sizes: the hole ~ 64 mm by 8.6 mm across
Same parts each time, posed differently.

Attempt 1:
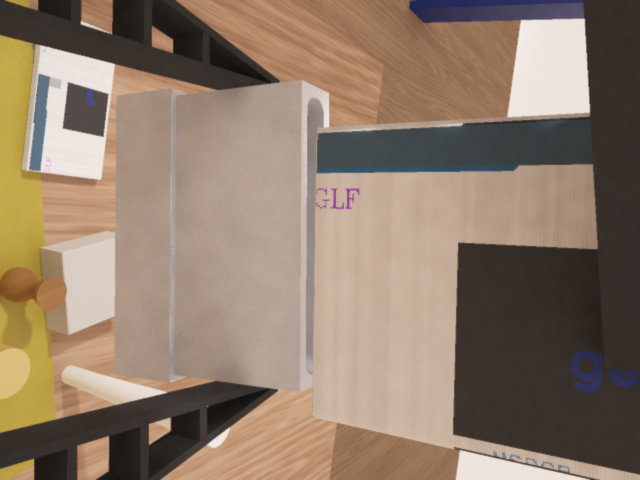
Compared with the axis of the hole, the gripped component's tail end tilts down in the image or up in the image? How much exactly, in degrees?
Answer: 2 degrees down
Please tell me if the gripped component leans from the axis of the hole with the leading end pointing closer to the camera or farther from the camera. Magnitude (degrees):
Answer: 4 degrees farther
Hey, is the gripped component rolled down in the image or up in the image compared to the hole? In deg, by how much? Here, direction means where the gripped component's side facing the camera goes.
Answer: 3 degrees down
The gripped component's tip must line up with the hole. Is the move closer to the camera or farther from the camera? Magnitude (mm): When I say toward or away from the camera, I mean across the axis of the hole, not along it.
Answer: 7.6 mm farther
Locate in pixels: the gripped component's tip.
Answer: (321, 274)
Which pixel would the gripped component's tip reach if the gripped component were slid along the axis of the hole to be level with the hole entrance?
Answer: (298, 273)

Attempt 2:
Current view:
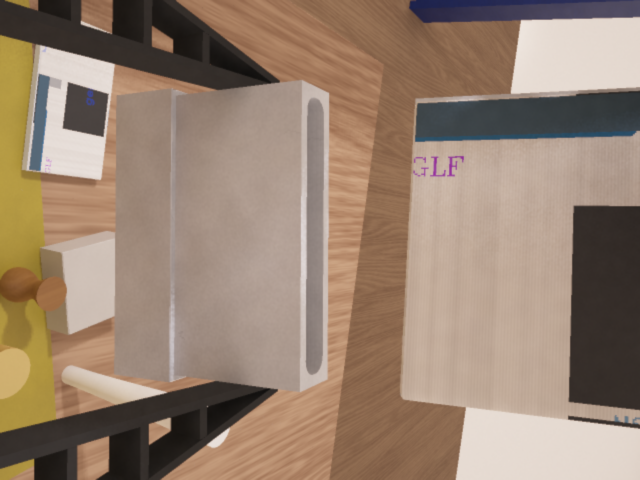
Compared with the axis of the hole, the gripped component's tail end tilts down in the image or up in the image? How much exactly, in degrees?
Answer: 1 degree down
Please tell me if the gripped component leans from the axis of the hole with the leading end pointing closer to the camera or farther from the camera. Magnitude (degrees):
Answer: 6 degrees closer
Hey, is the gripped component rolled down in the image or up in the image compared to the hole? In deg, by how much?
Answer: 7 degrees up
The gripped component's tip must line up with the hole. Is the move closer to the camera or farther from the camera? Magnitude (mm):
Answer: 3.3 mm farther
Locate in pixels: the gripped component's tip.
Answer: (410, 246)
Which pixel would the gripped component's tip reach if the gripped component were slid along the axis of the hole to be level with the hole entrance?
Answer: (308, 245)

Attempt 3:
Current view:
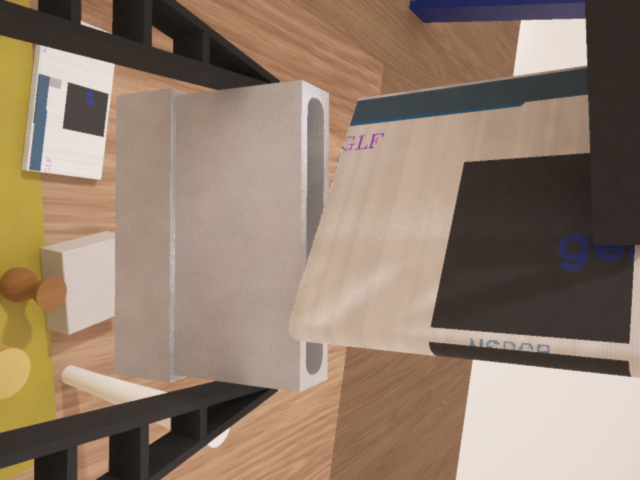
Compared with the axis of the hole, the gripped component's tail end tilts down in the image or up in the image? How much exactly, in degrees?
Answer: 1 degree up
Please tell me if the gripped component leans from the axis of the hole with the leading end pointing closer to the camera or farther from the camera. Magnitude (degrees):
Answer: 6 degrees farther
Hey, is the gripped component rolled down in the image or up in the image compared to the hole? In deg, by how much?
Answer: 29 degrees up
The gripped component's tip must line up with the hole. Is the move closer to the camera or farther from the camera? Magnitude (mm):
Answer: 0.5 mm closer
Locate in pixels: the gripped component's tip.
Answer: (330, 210)
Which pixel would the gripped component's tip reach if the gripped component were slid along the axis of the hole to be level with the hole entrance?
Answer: (316, 211)

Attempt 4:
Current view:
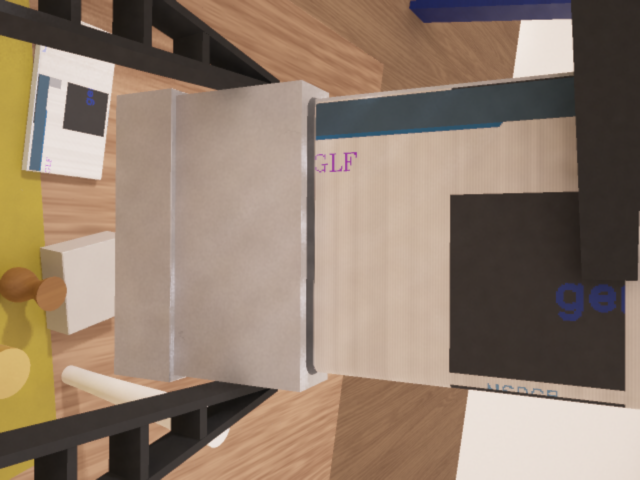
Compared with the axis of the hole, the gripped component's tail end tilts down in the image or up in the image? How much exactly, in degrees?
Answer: 0 degrees
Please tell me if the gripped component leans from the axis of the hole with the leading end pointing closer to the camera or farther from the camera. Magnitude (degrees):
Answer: 0 degrees
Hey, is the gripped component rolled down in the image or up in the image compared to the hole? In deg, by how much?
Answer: 0 degrees
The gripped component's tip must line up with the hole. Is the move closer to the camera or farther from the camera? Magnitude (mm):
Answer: 0.0 mm
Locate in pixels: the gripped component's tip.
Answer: (319, 235)
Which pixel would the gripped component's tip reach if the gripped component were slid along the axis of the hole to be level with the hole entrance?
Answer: (315, 235)

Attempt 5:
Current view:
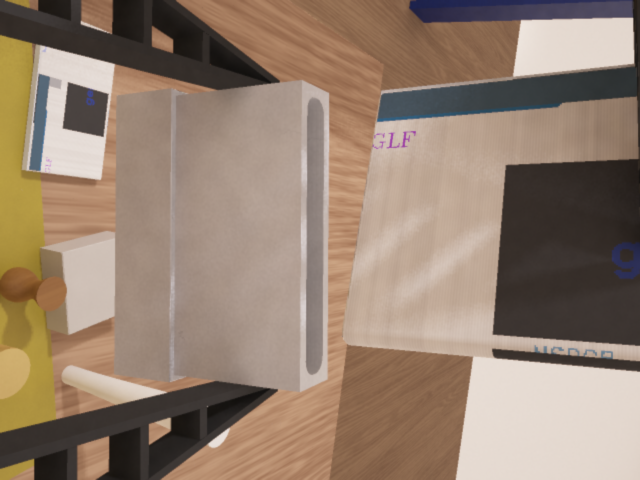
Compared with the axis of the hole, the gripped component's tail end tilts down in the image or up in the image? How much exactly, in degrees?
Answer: 0 degrees
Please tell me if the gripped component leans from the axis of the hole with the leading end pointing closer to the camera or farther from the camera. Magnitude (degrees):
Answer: 0 degrees
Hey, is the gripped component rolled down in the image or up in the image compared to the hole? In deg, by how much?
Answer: 22 degrees up
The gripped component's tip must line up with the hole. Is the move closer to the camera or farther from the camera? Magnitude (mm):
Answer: 5.3 mm closer
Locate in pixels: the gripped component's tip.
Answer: (366, 211)
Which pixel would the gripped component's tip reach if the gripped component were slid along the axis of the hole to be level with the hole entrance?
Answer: (325, 211)

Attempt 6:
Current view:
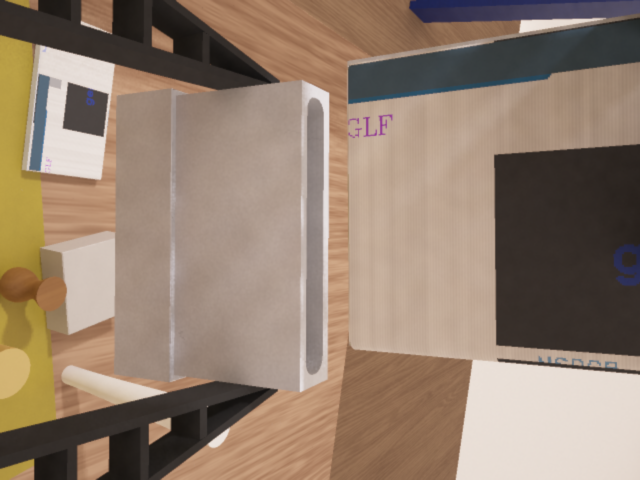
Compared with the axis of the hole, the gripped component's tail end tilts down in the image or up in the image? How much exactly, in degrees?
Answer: 1 degree up
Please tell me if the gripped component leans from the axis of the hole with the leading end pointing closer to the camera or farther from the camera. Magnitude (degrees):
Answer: 2 degrees farther
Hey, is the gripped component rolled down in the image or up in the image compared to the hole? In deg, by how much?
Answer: 0 degrees
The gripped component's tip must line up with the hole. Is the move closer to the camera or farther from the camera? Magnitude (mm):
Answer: 3.1 mm farther
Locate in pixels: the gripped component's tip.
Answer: (353, 205)
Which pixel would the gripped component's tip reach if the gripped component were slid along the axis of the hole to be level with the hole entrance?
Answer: (308, 206)

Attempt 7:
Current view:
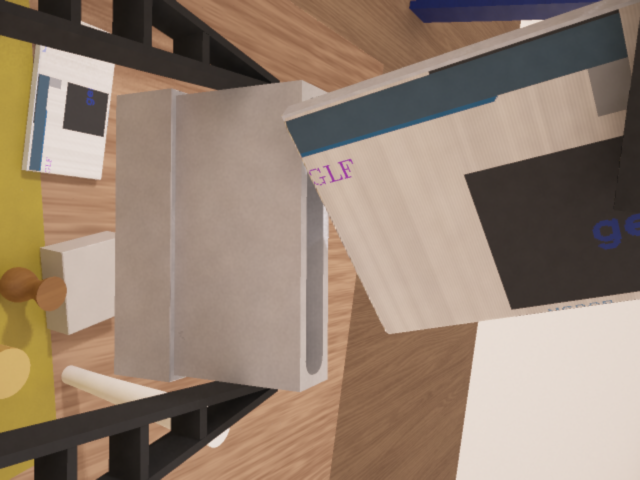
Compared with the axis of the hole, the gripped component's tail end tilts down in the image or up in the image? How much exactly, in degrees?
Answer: 12 degrees up
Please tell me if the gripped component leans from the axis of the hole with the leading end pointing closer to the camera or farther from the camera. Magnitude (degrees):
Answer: 0 degrees
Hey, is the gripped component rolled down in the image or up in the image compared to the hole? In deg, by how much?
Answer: 36 degrees down
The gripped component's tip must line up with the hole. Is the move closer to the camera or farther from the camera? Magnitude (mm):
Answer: 2.3 mm closer
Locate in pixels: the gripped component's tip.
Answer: (342, 231)
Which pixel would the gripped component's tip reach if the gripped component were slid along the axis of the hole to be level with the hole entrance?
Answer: (319, 230)

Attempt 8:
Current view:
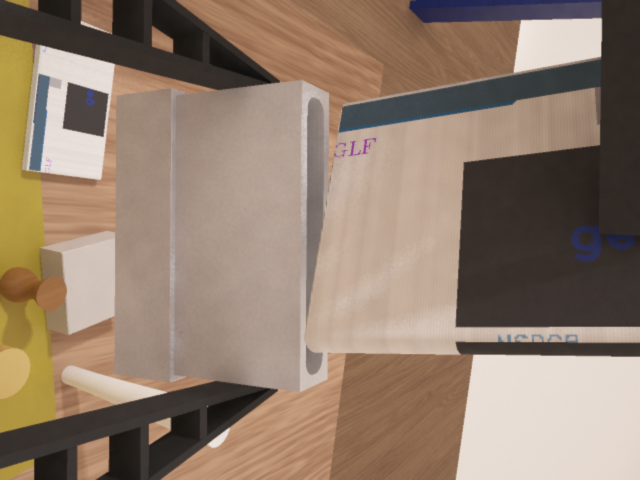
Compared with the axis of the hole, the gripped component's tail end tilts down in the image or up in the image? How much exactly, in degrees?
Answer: 4 degrees up
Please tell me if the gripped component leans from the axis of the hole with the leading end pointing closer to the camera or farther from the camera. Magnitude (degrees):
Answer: 0 degrees
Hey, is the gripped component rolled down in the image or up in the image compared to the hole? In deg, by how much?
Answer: 27 degrees up
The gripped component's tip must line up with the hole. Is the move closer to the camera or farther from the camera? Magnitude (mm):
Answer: 0.2 mm closer
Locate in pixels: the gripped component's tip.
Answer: (329, 218)
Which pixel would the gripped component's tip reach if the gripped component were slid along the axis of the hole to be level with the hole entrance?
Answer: (315, 218)
